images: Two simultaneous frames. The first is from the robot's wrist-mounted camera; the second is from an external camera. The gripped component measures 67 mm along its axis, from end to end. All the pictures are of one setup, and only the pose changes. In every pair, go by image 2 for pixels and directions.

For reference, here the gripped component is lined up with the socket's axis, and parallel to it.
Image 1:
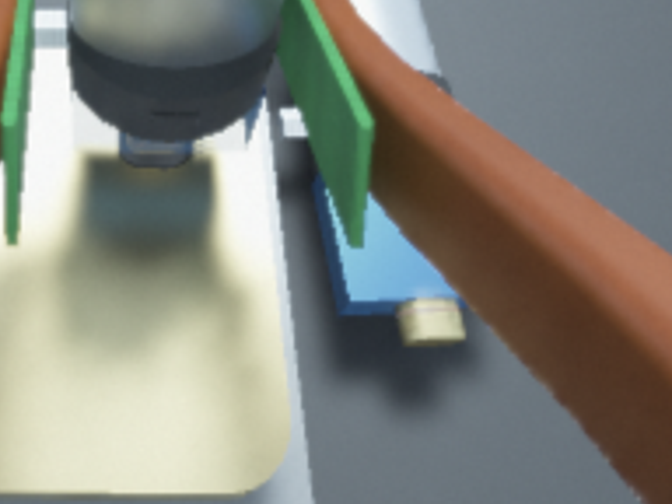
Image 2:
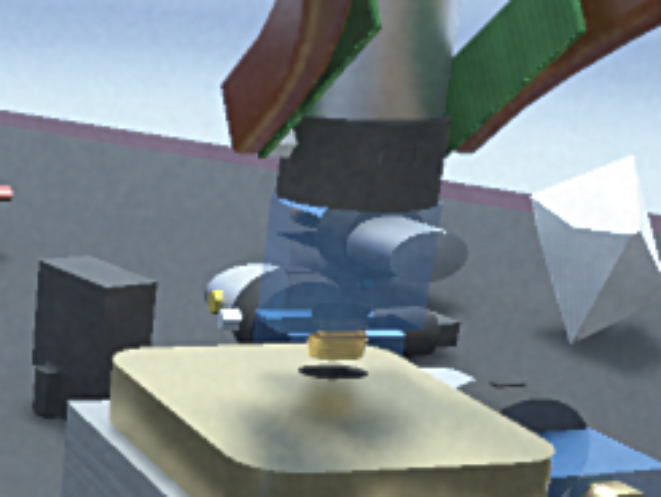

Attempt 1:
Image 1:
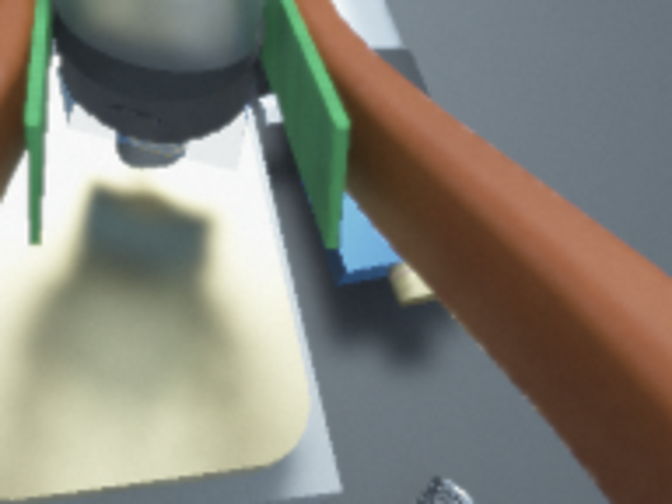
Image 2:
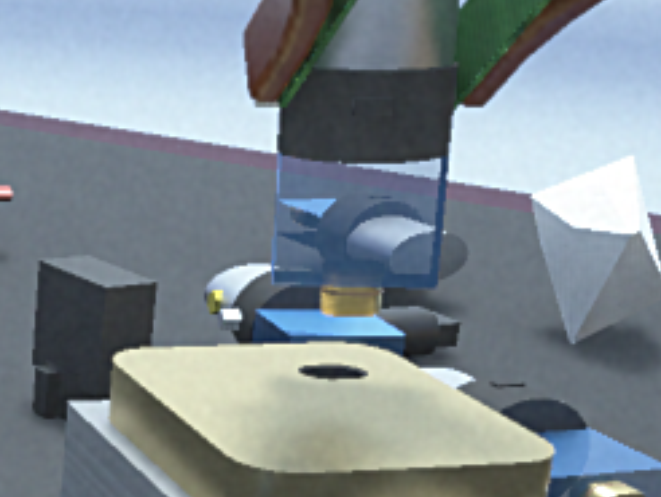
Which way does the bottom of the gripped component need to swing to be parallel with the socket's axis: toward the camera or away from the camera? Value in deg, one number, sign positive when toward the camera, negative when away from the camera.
2
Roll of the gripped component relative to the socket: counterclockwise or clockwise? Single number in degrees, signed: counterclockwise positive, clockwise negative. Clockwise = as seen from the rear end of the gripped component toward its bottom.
-23
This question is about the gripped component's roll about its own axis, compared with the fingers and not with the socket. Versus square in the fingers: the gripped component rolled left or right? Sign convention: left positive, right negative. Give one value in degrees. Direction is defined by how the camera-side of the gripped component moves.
16
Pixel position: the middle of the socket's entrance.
[332, 371]

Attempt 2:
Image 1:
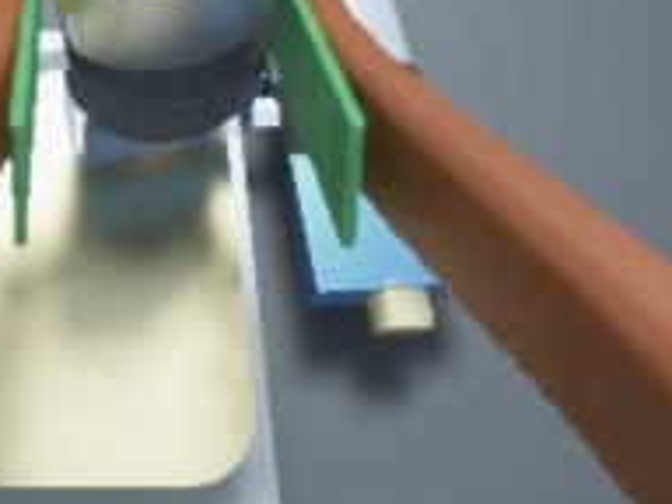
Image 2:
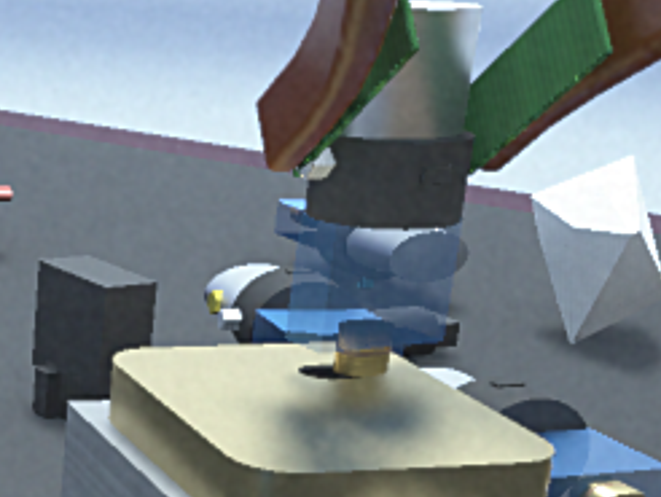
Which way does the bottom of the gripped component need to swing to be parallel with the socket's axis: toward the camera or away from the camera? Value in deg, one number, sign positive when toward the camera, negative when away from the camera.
0
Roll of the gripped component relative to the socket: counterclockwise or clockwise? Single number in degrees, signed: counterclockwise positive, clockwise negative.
11
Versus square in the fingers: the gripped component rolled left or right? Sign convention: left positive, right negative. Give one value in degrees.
-12
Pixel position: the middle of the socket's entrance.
[332, 371]

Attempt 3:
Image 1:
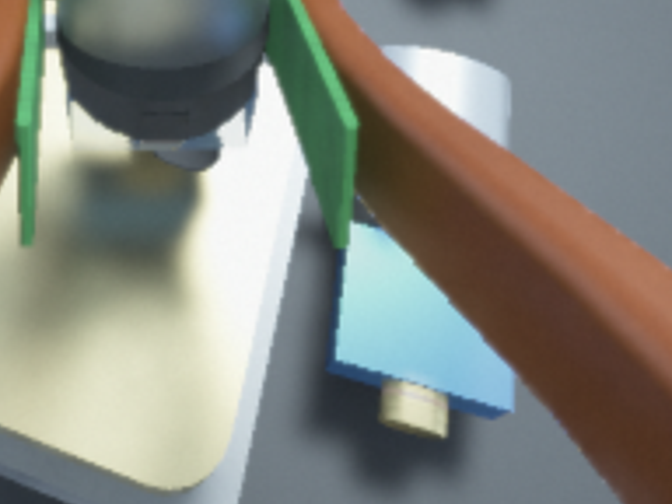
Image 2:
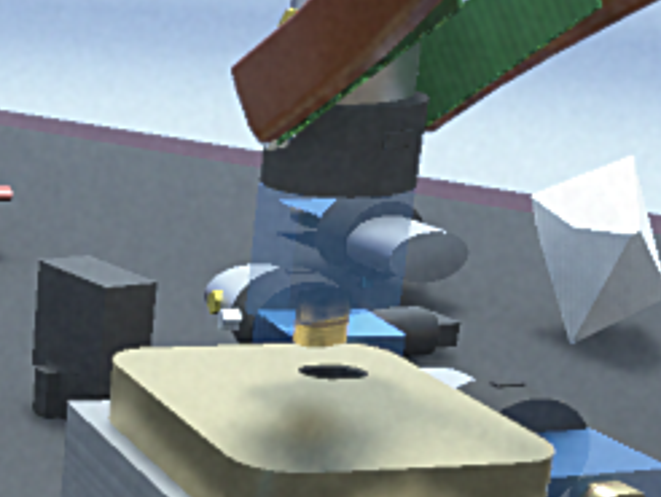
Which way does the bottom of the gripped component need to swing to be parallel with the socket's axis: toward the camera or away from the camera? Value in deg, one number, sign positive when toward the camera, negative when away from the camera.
2
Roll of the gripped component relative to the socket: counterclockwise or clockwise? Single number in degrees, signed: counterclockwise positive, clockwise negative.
19
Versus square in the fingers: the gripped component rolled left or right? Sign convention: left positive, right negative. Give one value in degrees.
0
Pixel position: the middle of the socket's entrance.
[332, 371]

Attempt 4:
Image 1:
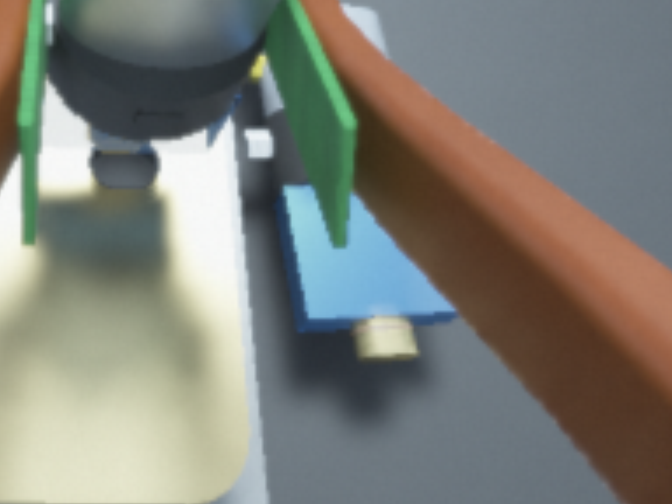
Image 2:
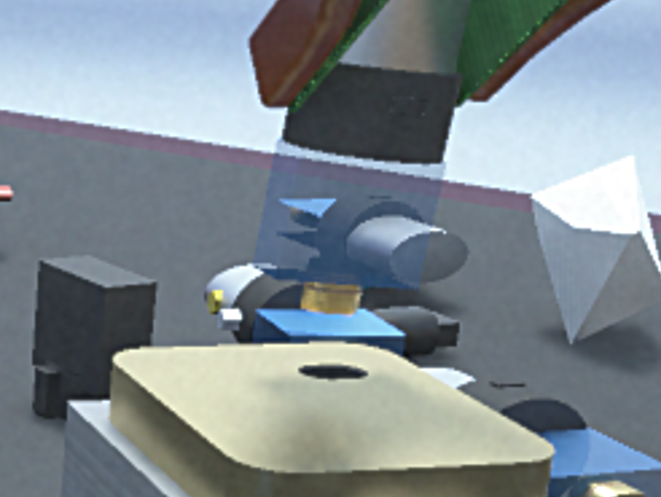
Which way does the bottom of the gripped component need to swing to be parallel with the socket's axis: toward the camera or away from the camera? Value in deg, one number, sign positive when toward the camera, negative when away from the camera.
-2
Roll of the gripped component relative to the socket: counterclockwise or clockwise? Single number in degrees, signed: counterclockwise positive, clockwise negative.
0
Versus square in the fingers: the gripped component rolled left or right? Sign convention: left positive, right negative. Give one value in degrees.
0
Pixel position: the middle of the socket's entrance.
[332, 371]
